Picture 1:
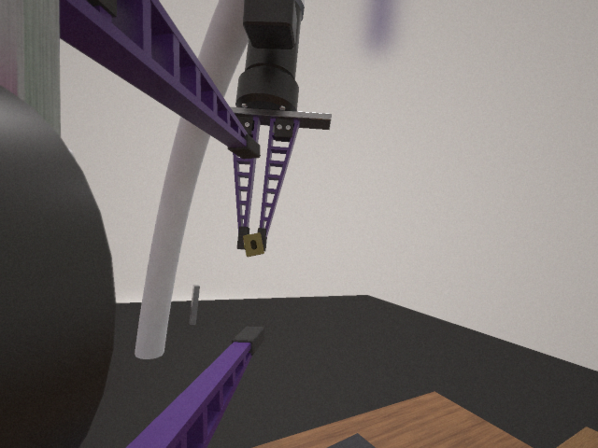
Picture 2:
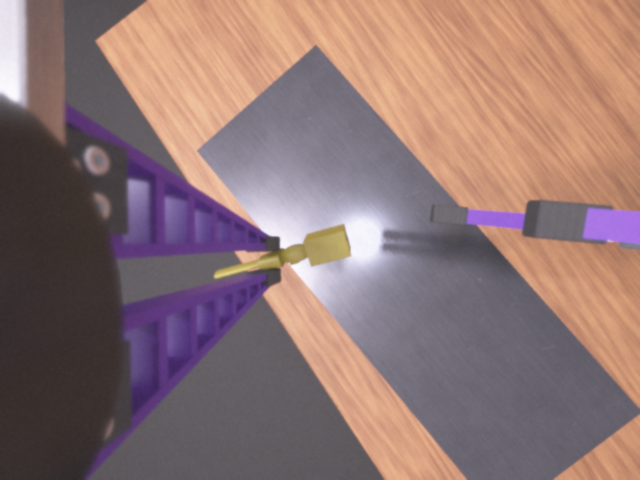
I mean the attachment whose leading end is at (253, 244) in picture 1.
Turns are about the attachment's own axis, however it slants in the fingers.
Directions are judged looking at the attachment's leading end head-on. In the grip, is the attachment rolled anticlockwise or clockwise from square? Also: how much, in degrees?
anticlockwise, 17°
